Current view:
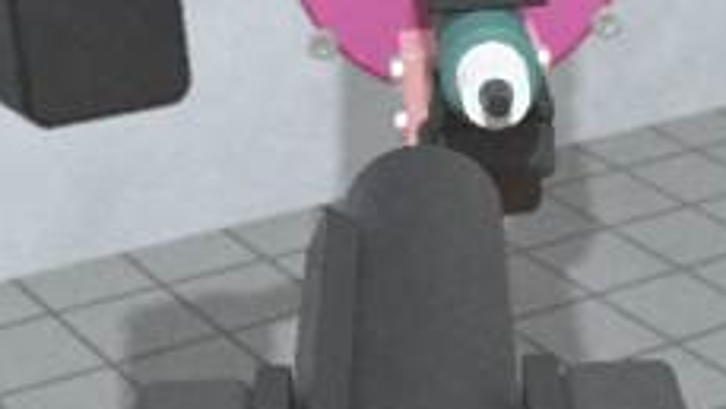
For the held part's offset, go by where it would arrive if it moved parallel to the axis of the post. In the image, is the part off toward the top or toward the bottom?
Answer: Top

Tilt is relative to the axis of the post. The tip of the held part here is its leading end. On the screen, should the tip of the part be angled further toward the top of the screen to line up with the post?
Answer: No

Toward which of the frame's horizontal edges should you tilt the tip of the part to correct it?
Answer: Toward the bottom edge

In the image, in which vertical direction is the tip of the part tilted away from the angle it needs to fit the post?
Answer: Up

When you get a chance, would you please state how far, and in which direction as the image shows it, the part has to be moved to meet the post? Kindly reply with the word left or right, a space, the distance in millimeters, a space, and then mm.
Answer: right 8.6 mm
